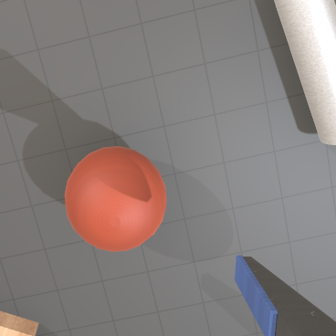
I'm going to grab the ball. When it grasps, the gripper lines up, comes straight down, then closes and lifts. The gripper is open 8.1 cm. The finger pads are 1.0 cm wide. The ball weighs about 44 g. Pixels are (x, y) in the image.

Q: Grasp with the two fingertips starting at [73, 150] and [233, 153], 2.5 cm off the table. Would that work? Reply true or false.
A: false
